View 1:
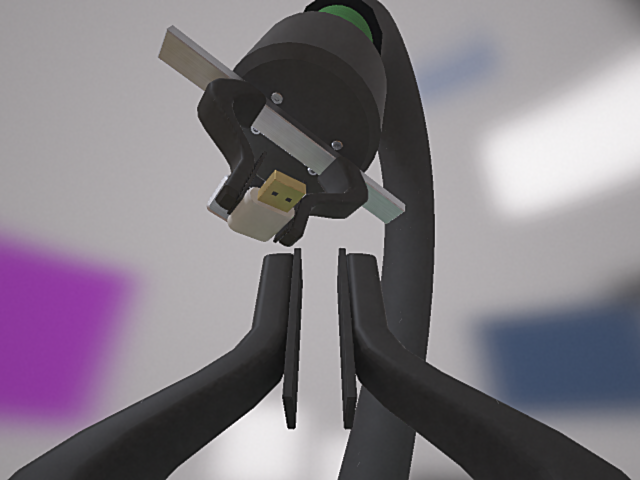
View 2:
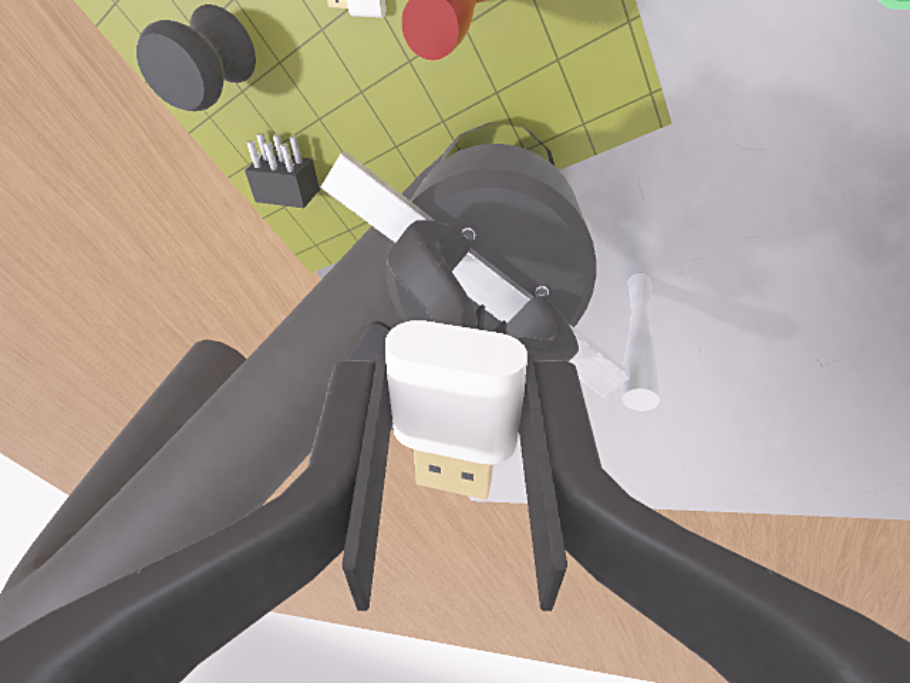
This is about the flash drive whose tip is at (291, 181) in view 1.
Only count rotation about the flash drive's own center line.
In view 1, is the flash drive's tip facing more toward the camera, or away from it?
Toward
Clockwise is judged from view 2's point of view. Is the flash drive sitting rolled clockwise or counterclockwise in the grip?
Clockwise
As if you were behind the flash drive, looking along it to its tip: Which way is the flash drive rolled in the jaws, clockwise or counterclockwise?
Clockwise
